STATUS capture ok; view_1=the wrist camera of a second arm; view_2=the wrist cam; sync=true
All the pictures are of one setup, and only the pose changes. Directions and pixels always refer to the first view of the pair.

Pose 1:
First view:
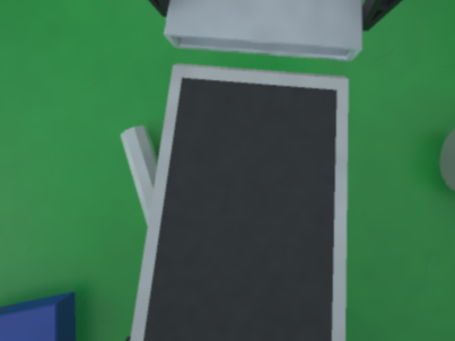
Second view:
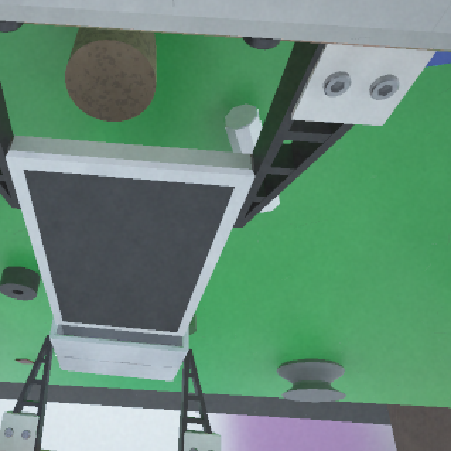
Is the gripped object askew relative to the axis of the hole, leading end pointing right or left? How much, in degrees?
0 deg
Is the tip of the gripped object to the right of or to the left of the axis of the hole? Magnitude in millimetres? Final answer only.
0 mm
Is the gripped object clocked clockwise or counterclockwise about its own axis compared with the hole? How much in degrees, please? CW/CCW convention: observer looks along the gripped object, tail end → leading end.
0 deg

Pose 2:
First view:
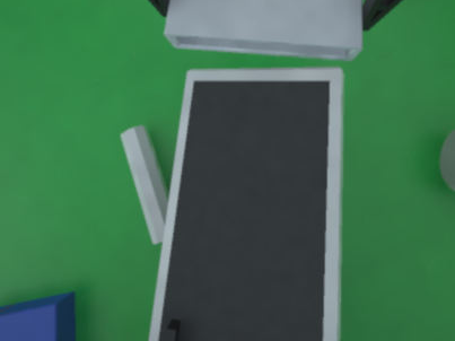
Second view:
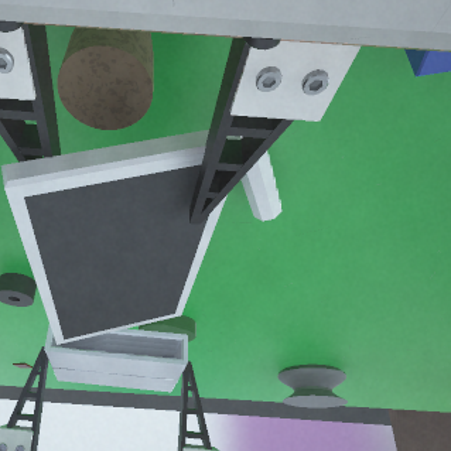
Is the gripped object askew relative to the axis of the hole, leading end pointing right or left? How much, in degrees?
0 deg
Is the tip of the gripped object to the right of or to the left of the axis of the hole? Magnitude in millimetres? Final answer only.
0 mm
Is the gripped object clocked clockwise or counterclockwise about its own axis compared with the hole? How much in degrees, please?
20 deg counterclockwise

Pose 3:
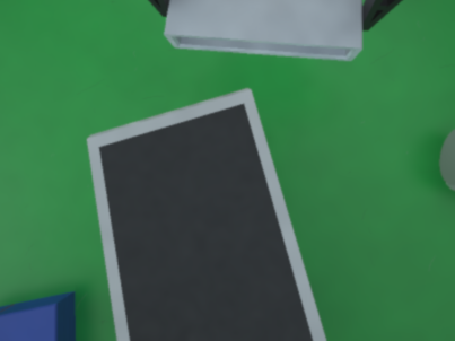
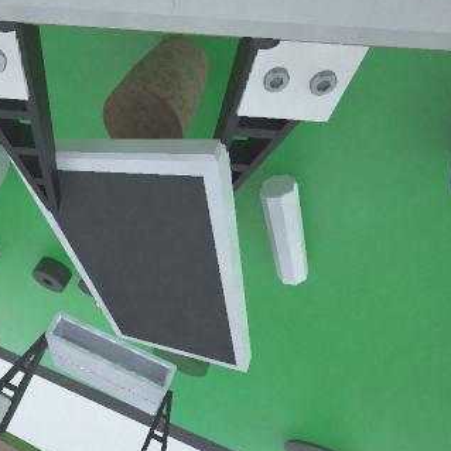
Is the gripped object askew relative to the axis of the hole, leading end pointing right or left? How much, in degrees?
21 deg left
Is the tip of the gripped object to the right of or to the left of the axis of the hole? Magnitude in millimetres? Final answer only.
29 mm left
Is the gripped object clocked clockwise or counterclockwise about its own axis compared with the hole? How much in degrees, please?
1 deg counterclockwise

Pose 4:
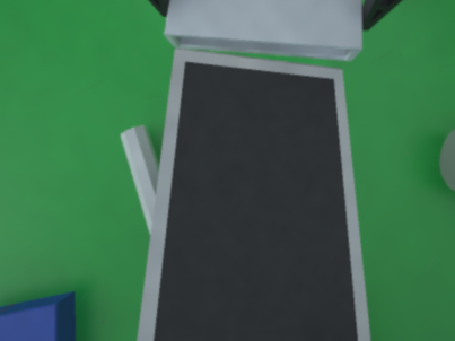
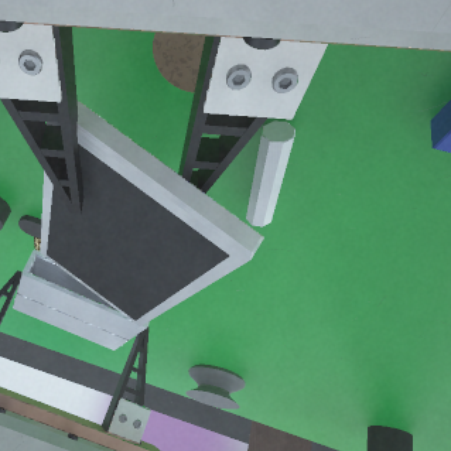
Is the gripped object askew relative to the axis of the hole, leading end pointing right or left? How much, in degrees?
4 deg left
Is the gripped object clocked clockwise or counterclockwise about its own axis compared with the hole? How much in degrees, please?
15 deg clockwise

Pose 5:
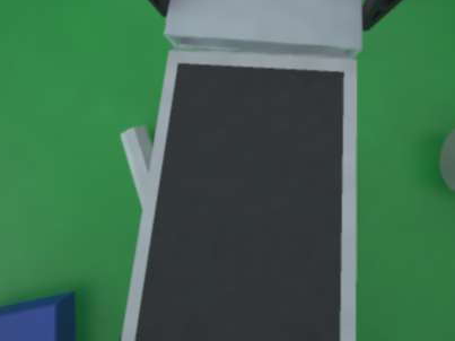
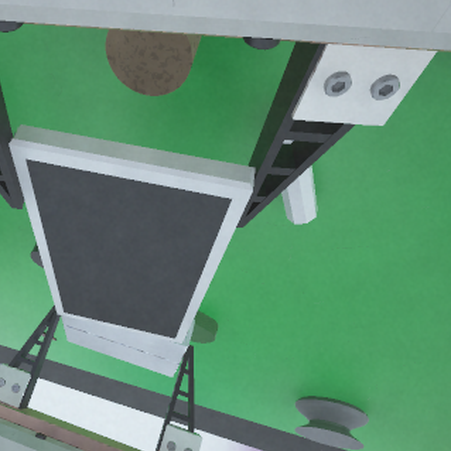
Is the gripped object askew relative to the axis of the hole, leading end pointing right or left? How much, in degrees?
0 deg
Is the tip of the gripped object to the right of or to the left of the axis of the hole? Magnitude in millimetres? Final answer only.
0 mm
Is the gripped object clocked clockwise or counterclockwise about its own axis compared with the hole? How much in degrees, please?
5 deg counterclockwise
